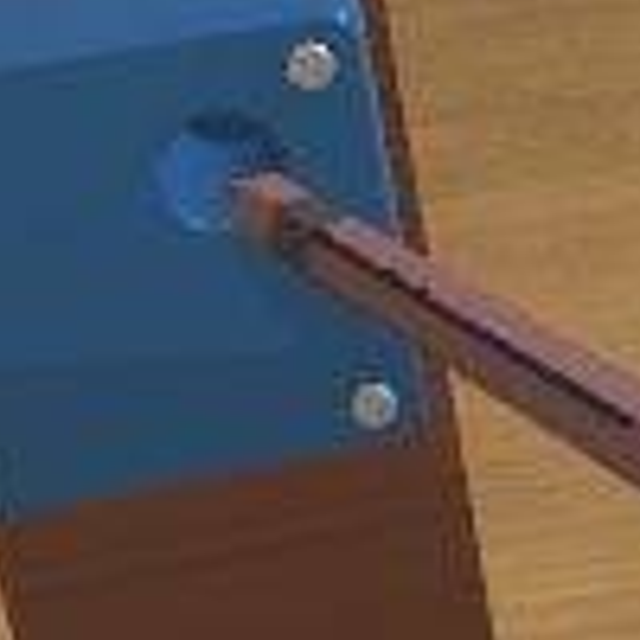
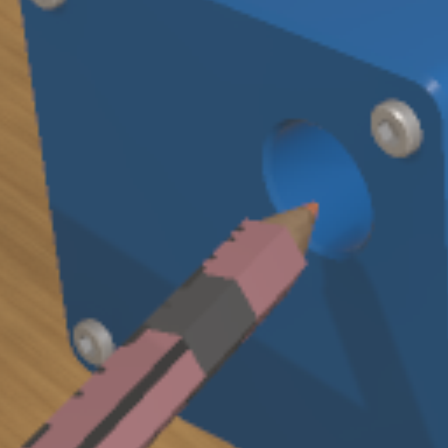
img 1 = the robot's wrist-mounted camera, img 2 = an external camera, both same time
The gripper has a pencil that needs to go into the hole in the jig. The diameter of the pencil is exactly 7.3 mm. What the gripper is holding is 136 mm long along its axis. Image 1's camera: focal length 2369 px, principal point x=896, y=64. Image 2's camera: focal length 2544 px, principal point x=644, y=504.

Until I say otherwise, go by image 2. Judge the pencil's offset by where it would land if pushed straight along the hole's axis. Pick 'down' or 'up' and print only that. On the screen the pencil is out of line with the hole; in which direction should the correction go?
up

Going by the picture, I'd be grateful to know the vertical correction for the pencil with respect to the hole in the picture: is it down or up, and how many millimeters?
Up, 1.1 mm

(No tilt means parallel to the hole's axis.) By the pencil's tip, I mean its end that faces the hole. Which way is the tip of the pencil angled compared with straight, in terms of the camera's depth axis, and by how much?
Away from the camera, 20°

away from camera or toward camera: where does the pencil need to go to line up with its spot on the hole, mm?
toward camera, 1.0 mm

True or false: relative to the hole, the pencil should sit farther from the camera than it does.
False

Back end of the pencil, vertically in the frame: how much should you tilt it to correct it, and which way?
9°, up
